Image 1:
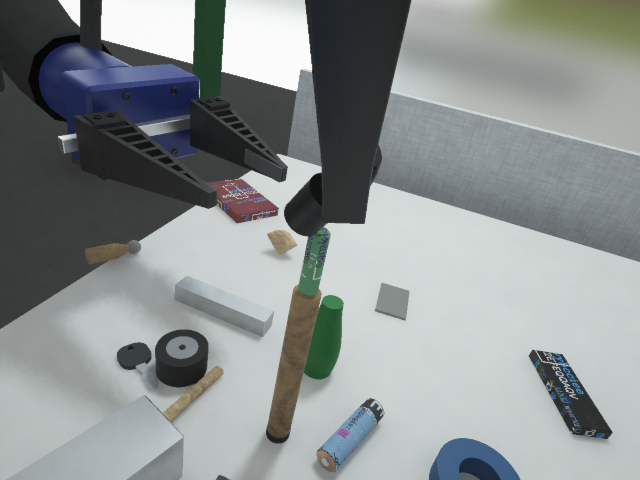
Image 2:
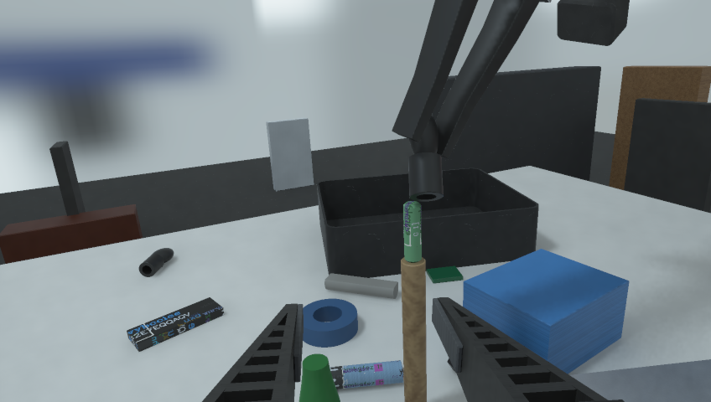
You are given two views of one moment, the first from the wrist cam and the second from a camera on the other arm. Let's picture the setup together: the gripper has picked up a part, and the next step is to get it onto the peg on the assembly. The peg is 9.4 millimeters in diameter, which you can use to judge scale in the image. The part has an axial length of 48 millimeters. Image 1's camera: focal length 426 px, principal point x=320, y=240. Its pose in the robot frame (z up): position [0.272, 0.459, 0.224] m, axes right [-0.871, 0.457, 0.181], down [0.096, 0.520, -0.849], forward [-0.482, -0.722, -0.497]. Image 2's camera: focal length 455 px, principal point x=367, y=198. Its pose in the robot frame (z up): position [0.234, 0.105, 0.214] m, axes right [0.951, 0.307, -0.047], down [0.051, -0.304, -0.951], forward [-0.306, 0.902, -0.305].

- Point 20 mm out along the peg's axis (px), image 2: x=411, y=165
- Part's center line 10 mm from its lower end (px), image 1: x=314, y=206
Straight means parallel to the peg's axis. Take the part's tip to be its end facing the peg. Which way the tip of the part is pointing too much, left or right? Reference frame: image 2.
It points too much to the right.
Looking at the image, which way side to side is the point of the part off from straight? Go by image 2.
Right
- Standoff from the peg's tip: 4.7 mm
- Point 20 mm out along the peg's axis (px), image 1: x=329, y=187
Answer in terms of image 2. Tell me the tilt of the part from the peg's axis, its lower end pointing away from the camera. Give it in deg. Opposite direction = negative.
-34
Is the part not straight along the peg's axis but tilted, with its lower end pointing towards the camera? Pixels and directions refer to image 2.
Yes
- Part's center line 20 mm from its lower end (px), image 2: x=424, y=160
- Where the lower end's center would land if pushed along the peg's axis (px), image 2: x=426, y=205
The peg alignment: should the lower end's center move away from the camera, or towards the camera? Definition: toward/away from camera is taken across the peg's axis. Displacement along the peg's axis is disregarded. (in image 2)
Away
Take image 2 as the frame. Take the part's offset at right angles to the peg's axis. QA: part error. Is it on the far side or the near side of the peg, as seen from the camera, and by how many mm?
Near side, 4.7 mm
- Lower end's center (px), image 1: x=302, y=218
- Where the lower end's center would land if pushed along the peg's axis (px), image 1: x=300, y=228
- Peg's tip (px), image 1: x=320, y=230
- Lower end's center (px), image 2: x=426, y=197
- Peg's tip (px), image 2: x=412, y=203
